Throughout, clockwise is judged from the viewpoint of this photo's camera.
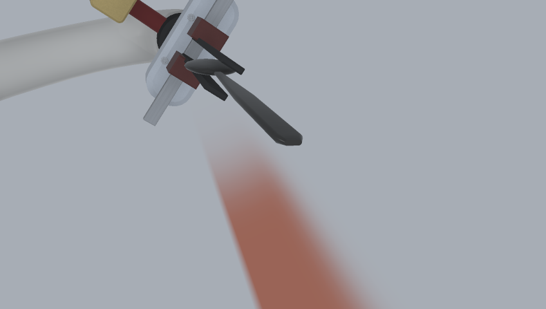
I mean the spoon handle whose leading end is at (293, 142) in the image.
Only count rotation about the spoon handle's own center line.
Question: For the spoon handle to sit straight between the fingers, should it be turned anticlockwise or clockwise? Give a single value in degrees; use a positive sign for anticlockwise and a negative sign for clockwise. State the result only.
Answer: -32
